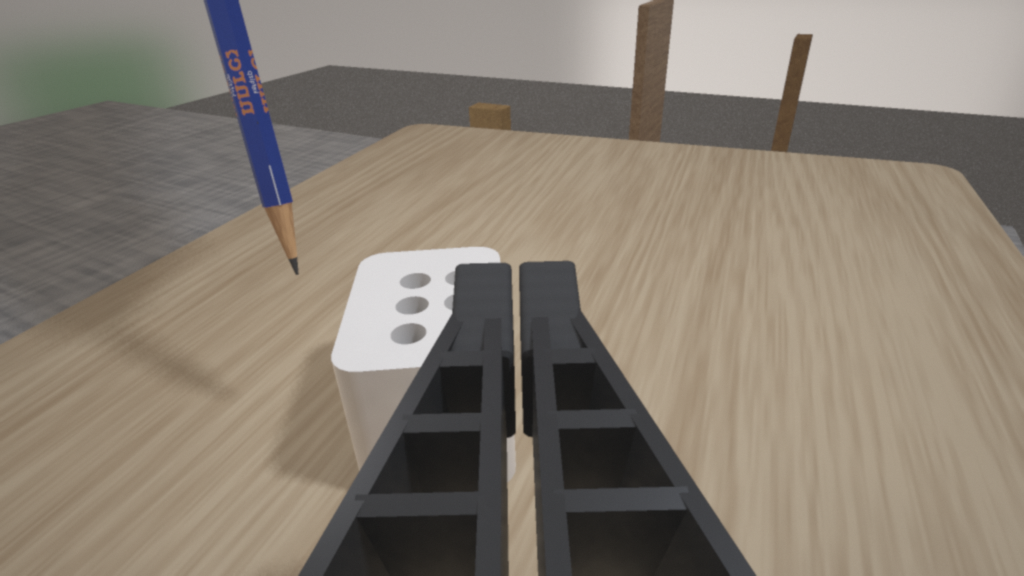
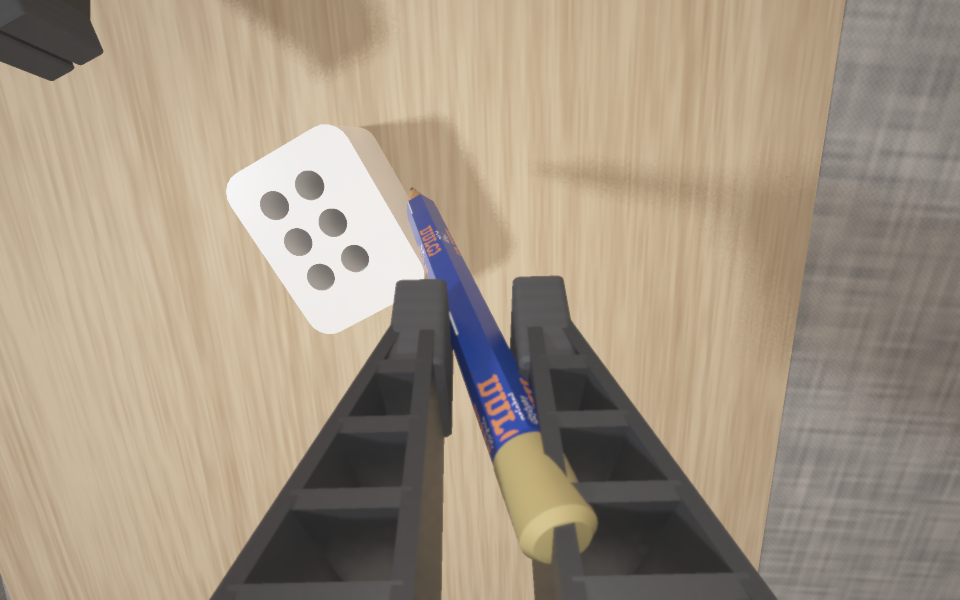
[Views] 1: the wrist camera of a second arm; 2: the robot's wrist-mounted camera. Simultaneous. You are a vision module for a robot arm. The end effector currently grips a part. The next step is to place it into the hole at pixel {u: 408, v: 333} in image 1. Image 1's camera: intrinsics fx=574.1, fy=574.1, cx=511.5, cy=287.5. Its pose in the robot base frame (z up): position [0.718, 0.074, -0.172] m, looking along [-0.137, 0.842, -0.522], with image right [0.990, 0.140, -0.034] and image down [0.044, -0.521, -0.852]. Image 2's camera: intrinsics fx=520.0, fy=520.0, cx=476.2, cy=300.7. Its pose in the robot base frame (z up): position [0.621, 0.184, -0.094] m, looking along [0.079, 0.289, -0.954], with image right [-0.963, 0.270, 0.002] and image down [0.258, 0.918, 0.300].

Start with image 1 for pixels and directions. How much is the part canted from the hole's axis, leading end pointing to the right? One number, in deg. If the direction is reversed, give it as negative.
2
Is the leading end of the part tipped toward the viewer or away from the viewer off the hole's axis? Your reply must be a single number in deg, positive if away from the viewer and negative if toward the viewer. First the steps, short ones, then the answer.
If it were straight, the part would be seen about 63° from end-on
It's seen about 80° from end-on
Its tail end leans 80 - 63 = 17° away from the viewer, so its leading end points toward the viewer
So: -17
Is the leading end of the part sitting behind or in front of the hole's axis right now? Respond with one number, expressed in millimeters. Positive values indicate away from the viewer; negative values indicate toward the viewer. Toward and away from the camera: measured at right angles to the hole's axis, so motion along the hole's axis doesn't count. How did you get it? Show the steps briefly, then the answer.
Image 1: leading end at (297, 274), hole at (408, 333)
Image 2: leading end at (411, 188), hole at (309, 185)
Let g be the gap along the axis, d the offset away from image 1's camera, and s the offset to the right in image 1
s ≈ -23.4 mm
In image 1 it looks 19.7 mm out along the axis: 0.82 g + 0.57 d + 0.06 s = 19.7
In image 2 it looks 8.5 mm across the axis (down is positive): 0.88 d + 0.47 s = 8.5
Solving: g = 10.3 mm, d = 22.2 mm
So: 22.2
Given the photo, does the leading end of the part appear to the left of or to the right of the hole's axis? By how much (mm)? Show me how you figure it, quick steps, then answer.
Leading end at (297, 274), hole at (408, 333)
Gap along the axis ≈ 10.3 mm
Pushed straight in, it lands at (306, 308)
Its miss has a component of 94.6 px to the left
Scale that way ≈ 4.04 px/mm
Offset = 94.6 / 4.04 = 23.4 mm
So: 23.4 mm left
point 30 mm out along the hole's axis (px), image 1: (390, 222)
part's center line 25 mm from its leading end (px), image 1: (270, 177)
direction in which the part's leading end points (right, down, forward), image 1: [0.16, 0.95, 0.27]
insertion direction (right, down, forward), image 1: [0.03, 0.85, 0.52]
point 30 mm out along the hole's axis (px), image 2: (272, 196)
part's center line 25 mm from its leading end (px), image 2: (424, 217)
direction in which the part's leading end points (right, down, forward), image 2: [-0.23, -0.47, 0.86]
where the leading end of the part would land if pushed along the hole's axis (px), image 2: (415, 185)
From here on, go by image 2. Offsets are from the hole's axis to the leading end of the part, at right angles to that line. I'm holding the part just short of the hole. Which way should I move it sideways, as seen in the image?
Left.
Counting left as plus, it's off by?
-32.2 mm
